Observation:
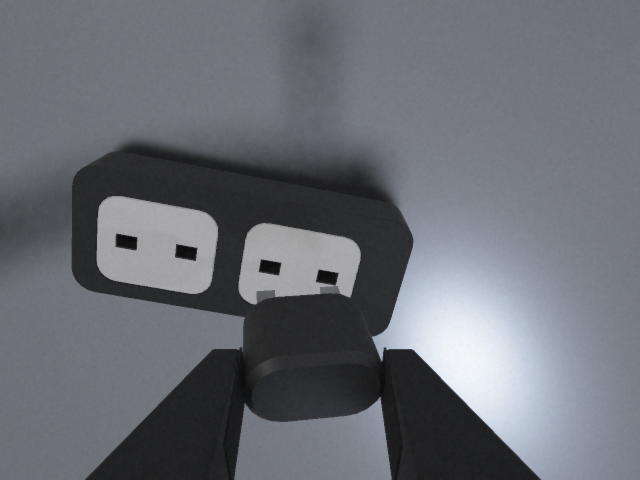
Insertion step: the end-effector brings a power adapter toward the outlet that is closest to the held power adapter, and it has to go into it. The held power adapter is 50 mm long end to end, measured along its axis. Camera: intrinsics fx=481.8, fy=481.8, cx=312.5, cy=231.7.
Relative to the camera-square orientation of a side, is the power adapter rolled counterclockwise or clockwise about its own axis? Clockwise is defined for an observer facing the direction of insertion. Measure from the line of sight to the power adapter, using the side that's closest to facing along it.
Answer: clockwise

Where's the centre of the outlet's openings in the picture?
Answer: [298, 272]

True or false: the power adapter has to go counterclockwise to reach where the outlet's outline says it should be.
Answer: False.

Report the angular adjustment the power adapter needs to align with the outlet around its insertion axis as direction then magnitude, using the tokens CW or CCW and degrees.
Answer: CW 11

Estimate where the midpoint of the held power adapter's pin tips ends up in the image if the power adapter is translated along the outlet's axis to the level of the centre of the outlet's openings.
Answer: [298, 272]

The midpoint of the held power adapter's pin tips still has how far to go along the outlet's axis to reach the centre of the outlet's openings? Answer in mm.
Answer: 15 mm

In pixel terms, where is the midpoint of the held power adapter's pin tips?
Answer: [297, 292]

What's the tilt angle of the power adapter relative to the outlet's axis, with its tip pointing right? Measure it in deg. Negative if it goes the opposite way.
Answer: -8

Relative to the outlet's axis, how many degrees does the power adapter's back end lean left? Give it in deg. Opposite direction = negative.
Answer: -8

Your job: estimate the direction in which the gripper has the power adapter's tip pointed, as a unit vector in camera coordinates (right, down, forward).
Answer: [-0.13, -0.40, 0.91]

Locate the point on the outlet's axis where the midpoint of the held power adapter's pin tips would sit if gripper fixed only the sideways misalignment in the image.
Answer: [297, 292]

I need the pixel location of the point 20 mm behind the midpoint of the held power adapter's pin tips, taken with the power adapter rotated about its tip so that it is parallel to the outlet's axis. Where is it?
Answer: [295, 324]

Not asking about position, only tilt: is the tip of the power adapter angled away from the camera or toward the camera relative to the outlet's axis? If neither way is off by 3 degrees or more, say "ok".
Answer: ok

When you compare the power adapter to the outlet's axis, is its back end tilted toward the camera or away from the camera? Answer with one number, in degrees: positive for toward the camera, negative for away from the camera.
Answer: -1

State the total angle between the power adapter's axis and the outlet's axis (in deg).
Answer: 8
